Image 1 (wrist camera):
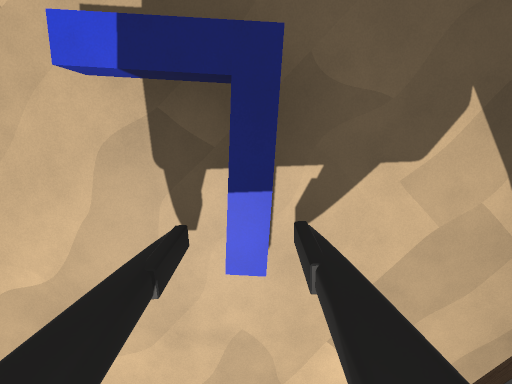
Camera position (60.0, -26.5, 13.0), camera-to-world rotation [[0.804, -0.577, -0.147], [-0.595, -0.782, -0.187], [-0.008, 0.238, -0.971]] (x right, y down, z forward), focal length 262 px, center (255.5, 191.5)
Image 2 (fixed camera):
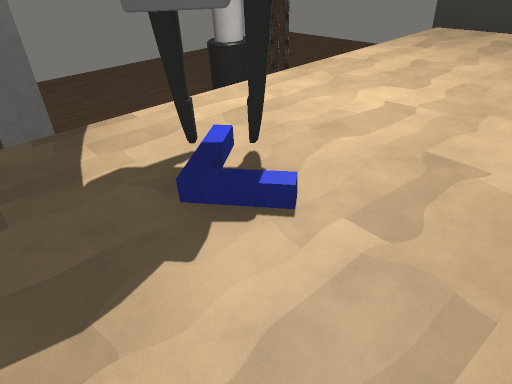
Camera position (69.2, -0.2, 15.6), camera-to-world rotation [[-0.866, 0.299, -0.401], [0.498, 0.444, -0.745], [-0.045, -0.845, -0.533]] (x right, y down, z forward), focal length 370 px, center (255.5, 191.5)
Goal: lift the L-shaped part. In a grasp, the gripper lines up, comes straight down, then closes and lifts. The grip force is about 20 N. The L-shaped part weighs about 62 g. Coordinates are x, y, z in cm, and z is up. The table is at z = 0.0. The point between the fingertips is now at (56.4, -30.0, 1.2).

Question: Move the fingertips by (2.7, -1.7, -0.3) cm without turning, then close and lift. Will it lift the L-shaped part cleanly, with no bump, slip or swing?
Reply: No.
